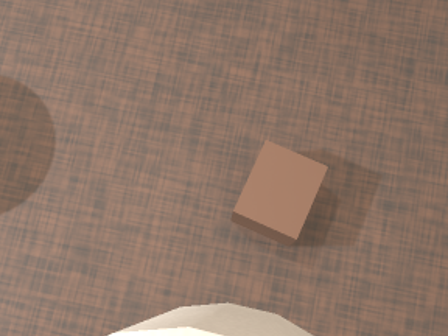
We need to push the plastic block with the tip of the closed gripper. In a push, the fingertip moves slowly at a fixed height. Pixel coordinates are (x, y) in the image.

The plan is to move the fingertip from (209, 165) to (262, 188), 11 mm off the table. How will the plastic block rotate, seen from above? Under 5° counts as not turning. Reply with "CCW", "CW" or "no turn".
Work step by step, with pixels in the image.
In the image, it goes mostly right.
The center of mass is at (277, 194).
The push's line passes through the center of mass.
Pushing right, through the center of mass, slides it with almost no turn.
Answer: no turn
